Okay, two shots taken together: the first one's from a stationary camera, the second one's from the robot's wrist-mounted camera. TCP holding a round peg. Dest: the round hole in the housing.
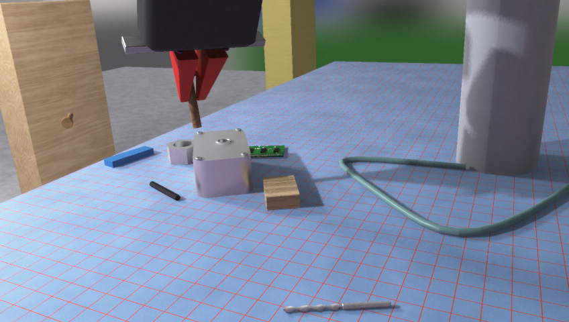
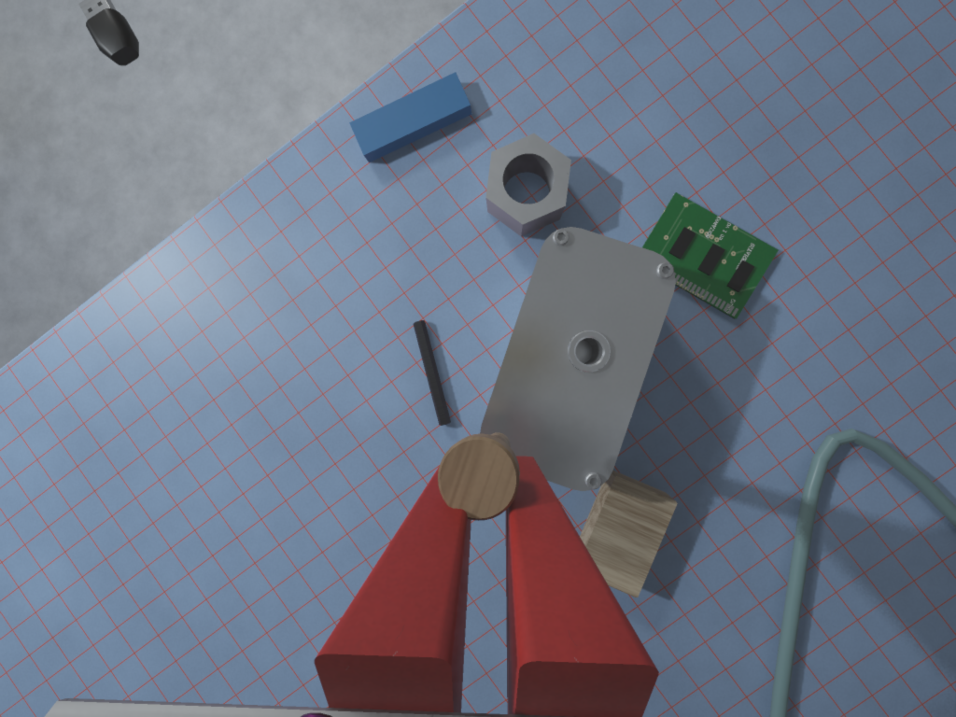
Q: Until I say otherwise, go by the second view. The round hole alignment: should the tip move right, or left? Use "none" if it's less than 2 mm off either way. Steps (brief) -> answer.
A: Tip at [497, 445], round hole at [589, 351]
Gap along the axis ≈ 24.5 mm
Pushed straight in, it lands at [499, 430]
Its miss has a component of 90.4 px left
Scale that way ≈ 2.84 px/mm
Offset = 90.4 / 2.84 = 31.8 mm
=> right
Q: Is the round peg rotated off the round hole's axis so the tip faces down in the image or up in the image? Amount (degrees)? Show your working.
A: Tip at [497, 445]
30 mm back along its center line: [487, 461]
If it were straight, that would be at [495, 474]
The difference has a component of 12.3 px up in the image
At about 4.48 px/mm, that's 12.3 / 4.48 = 2.7 mm
Its rear end leans asin(2.7 / 30) = 5° that way, so its tip points down in the image
=> 5° down
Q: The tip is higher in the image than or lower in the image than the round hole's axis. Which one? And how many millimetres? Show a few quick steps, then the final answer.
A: Tip at [497, 445], round hole at [589, 351]
Gap along the axis ≈ 24.5 mm
Pushed straight in, it lands at [499, 430]
Its miss has a component of 79.4 px down in the image
Scale that way ≈ 2.82 px/mm
Offset = 79.4 / 2.82 = 28.2 mm
=> 28.2 mm lower
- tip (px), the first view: [197, 127]
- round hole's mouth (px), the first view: [223, 140]
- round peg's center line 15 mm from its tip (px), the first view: [194, 109]
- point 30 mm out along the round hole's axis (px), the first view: [220, 108]
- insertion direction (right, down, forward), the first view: [0.04, 0.94, 0.33]
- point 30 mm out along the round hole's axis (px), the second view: [611, 350]
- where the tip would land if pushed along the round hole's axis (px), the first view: [200, 155]
